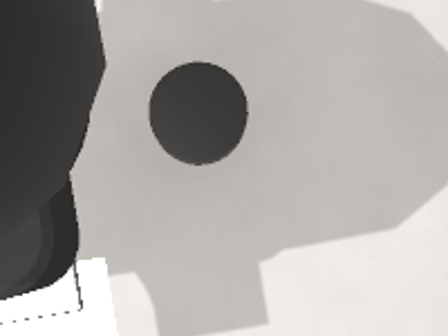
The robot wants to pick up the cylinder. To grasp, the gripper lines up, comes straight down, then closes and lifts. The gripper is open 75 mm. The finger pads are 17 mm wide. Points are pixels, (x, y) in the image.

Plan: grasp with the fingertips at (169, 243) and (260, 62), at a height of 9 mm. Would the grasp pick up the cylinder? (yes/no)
yes
